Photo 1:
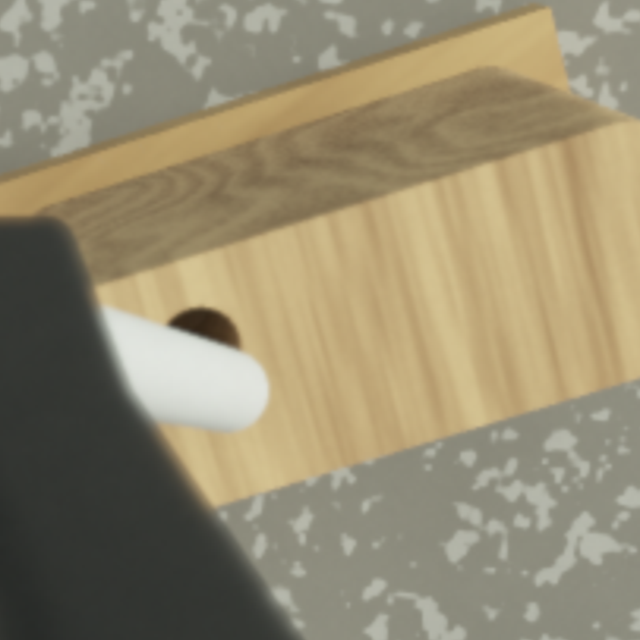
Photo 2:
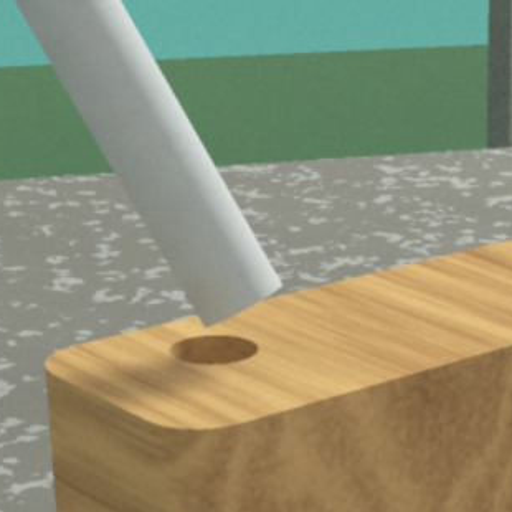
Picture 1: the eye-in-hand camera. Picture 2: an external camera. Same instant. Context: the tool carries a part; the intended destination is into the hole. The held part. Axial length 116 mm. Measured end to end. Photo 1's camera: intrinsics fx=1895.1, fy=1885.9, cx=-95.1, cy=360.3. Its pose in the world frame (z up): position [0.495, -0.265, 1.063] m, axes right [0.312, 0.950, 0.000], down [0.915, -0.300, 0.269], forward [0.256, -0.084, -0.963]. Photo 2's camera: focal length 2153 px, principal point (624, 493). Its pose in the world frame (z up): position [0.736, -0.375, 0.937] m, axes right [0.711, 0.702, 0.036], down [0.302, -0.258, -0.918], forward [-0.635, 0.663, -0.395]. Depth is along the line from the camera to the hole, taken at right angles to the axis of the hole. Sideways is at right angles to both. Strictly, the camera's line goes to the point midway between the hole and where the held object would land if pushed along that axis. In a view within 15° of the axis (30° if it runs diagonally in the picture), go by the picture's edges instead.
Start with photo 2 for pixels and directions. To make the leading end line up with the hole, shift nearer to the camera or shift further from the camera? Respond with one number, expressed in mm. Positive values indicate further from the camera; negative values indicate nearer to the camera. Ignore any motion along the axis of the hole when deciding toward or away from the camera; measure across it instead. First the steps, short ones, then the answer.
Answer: Photo 2: leading end at (243, 305), hole at (213, 349)
Photo 1: leading end at (226, 391), hole at (199, 346)
Let g be the gap along the axis, d the offset away from photo 2's camera, and s the offset to the right in photo 2
s ≈ 3.2 mm
In photo 2 it looks 4.4 mm out along the axis: 0.94 g + 0.33 d = 4.4
In photo 1 it looks 5.7 mm out along the axis: 0.3 g - 0.64 d + 0.7 s = 5.7
Solving: g = 5.6 mm, d = -2.8 mm
Final answer: +2.8

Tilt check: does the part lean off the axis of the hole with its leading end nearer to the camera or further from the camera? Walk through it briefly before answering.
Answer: If it were straight, the part would be seen about 72° from end-on
It's seen about 85° from end-on
Its back end leans 85 - 72 = 13° further from the camera, so its leading end points nearer to the camera
Final answer: Nearer

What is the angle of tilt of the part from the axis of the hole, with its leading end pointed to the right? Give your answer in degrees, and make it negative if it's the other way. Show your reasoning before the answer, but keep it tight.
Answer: Leading end at (243, 305)
30 mm back along its center line: (90, 41)
If it were straight, that would be at (232, 11)
The difference has a component of 144.9 px to the left
At about 10.41 px/mm, that's 144.9 / 10.41 = 13.9 mm
Its back end leans asin(13.9 / 30) = 28° that way, so its leading end points to the right
Final answer: +28
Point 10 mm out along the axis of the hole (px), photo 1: (213, 371)
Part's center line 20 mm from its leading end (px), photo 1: (179, 379)
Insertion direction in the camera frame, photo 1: [0.00, -0.27, 0.96]
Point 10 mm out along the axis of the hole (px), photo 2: (210, 257)
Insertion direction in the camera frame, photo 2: [-0.04, 0.92, 0.40]
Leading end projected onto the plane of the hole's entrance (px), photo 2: (245, 357)
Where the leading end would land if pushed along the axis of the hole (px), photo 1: (218, 376)

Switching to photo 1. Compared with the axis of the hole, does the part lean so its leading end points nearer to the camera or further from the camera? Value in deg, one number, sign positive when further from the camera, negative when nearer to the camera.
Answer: +29

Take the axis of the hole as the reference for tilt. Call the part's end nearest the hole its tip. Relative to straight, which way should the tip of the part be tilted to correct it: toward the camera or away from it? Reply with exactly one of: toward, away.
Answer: toward

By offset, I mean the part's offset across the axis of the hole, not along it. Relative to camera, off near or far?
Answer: Far
